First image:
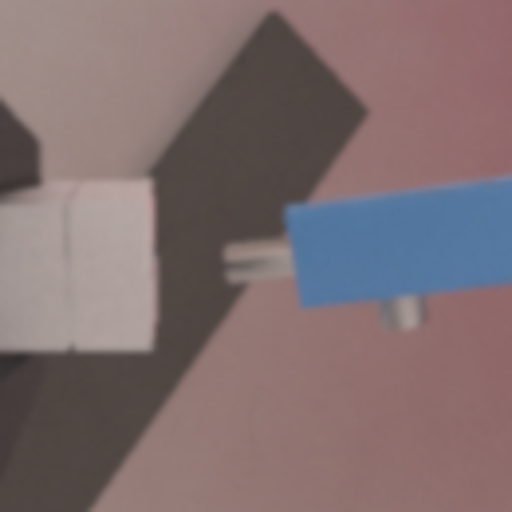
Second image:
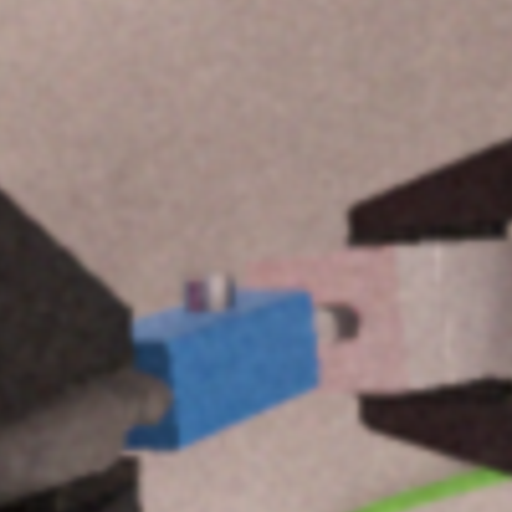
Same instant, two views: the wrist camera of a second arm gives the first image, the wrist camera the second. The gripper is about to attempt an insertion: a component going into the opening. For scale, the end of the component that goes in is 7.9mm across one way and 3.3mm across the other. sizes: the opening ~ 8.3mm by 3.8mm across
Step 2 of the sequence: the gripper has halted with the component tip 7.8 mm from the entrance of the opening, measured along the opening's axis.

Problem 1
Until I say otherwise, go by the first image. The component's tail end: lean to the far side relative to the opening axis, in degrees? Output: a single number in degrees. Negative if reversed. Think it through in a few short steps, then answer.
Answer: If it were straight, the component would be seen about 91° from end-on
It's seen about 85° from end-on
Its tail end leans 91 - 85 = 6° to the near side, so its leading end points to the far side
So: -6
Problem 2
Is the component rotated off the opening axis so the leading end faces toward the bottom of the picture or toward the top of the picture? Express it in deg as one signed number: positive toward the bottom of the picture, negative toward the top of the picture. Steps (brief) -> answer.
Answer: Leading end at (228, 264)
20 mm back along its center line: (434, 237)
If it were straight, that would be at (434, 261)
The difference has a component of 23.7 px toward the top of the picture
At about 10.32 px/mm, that's 23.7 / 10.32 = 2.3 mm
Its tail end leans asin(2.3 / 20) = 7° that way, so its leading end points toward the bottom of the picture
So: +7
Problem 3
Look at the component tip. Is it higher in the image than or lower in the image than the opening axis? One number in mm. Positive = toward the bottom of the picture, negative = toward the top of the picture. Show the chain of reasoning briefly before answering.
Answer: Leading end at (228, 264), opening at (151, 259)
Gap along the axis ≈ 7.8 mm
Pushed straight in, it lands at (150, 265)
Its miss has a component of 5.9 px toward the bottom of the picture
Scale that way ≈ 9.83 px/mm
Offset = 5.9 / 9.83 = 0.6 mm
So: +0.6
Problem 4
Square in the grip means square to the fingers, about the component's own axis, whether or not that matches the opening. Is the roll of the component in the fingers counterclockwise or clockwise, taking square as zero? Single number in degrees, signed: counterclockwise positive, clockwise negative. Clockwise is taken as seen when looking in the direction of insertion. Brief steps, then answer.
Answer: Across its leading end, its midline runs from (225, 247) to (231, 280)
Square in the fingers, that would run from (225, 247) to (231, 280)
So it's rolled about 0°
So: 0
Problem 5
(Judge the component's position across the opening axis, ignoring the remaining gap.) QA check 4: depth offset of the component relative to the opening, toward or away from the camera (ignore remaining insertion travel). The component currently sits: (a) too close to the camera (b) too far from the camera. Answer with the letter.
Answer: a
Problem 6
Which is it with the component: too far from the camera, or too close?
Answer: Too close to the camera, 2.8 mm.
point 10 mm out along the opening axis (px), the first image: (249, 257)
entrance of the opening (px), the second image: (325, 323)
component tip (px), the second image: (303, 326)
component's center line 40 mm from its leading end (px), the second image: (52, 423)
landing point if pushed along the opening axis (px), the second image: (347, 320)
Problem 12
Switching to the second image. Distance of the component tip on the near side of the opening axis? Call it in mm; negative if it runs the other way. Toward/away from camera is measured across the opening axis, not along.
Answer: +2.8
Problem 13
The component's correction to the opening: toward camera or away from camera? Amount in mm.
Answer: Away from camera, 2.8 mm.
